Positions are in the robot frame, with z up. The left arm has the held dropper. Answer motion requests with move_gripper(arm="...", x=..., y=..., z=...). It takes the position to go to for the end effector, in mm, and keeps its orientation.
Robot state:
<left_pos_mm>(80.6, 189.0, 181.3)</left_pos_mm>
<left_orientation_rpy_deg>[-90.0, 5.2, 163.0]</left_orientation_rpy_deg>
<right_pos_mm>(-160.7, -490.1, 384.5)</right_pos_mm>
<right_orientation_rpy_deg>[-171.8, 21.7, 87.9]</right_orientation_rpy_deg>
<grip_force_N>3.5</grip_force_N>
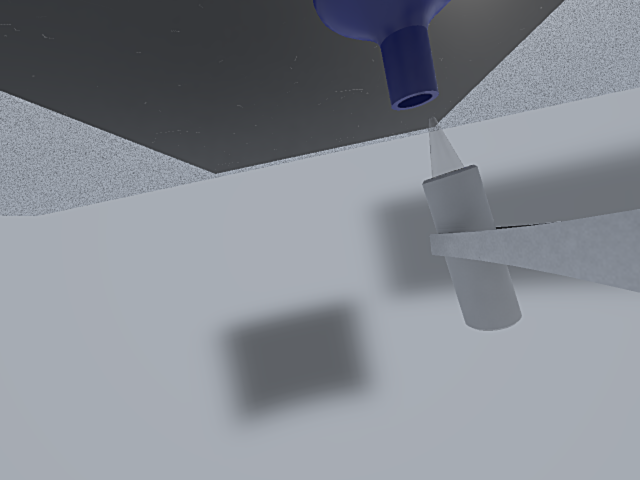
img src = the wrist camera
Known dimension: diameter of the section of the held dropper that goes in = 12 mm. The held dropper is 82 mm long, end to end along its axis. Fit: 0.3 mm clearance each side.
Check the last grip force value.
3.5 N
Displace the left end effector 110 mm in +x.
move_gripper(arm="left", x=190.6, y=189.0, z=181.3)
